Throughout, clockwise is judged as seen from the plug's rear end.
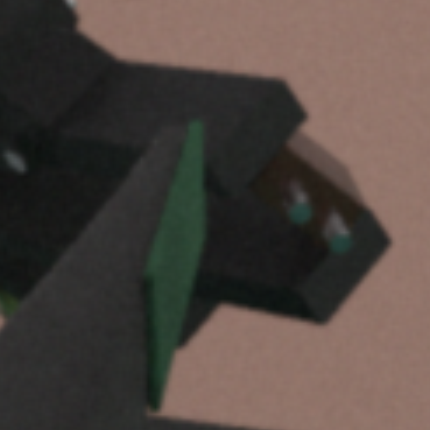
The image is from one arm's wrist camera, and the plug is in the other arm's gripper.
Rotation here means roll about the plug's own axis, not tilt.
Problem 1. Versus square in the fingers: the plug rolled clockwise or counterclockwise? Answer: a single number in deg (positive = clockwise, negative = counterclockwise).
16
